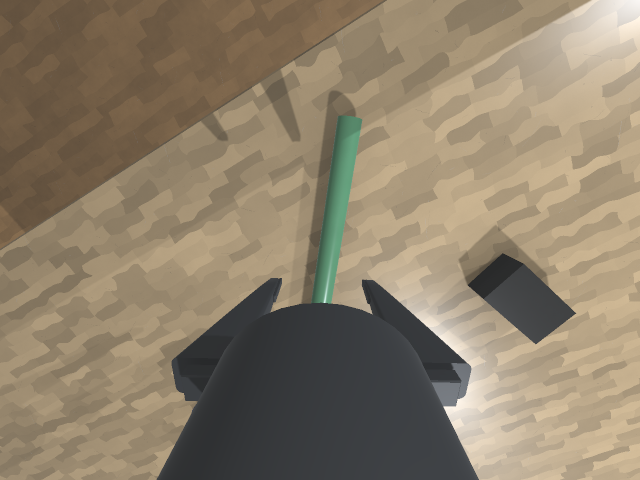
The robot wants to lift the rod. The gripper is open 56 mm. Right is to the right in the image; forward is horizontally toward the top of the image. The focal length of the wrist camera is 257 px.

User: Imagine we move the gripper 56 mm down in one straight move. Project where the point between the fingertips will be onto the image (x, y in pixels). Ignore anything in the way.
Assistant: [322, 254]

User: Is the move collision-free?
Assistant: Yes

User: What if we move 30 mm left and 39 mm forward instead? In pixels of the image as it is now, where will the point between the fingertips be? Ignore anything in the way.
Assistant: [275, 227]

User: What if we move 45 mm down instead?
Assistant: [322, 258]

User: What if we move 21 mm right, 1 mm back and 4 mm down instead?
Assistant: [350, 280]

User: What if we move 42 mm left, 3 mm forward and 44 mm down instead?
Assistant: [273, 255]
